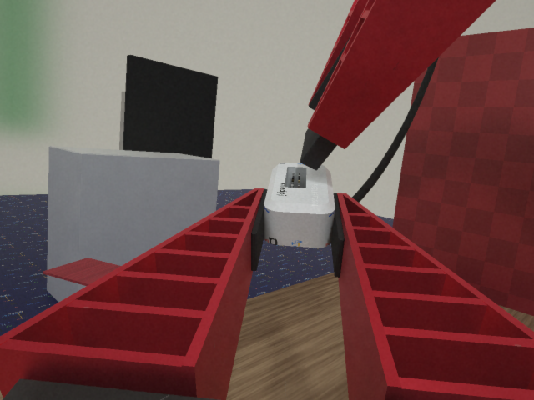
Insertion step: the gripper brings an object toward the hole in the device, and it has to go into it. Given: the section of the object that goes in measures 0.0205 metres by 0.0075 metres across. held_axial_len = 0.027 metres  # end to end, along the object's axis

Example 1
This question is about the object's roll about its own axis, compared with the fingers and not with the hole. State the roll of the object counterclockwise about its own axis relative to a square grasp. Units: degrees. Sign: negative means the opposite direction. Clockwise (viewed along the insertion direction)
5

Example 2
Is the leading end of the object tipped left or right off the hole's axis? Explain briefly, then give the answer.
Leading end at (310, 150)
10 mm back along its center line: (324, 132)
If it were straight, that would be at (312, 125)
The difference has a component of 11.8 px right
At about 2.64 px/mm, that's 11.8 / 2.64 = 4.5 mm
Its back end leans asin(4.5 / 10) = 27° that way, so its leading end points left
=> Left

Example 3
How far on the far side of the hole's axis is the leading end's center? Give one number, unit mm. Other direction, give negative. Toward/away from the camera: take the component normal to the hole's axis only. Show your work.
Leading end at (310, 150), hole at (296, 176)
Gap along the axis ≈ 9.5 mm
Pushed straight in, it lands at (309, 172)
Its miss has a component of 4.6 px farther from the camera
Scale that way ≈ 0.95 px/mm
Offset = 4.6 / 0.95 = 4.8 mm
=> 4.8

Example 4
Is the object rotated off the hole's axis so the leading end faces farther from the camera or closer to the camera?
Farther

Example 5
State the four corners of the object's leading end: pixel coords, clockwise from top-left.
(305, 131), (321, 139), (316, 171), (299, 162)

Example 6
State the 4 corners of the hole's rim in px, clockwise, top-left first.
(287, 166), (306, 167), (306, 188), (284, 187)

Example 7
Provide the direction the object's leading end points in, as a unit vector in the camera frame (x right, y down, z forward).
[-0.42, 0.58, 0.70]

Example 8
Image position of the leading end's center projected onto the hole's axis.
(297, 154)
